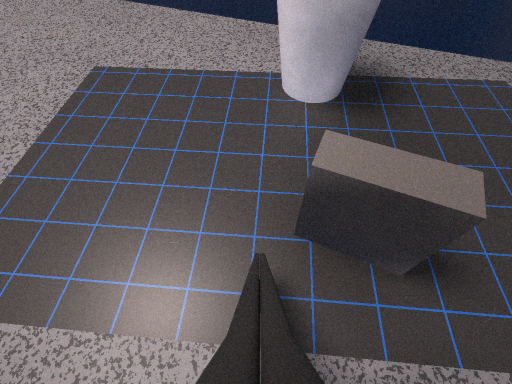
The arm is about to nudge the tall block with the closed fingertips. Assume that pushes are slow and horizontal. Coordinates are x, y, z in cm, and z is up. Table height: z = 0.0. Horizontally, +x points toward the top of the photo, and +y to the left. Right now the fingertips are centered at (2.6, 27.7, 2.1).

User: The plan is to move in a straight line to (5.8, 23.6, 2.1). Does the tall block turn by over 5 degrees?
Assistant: Yes

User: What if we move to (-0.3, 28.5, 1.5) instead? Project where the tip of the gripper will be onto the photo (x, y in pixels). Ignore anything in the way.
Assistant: (243, 331)

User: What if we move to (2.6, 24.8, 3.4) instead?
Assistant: (324, 254)
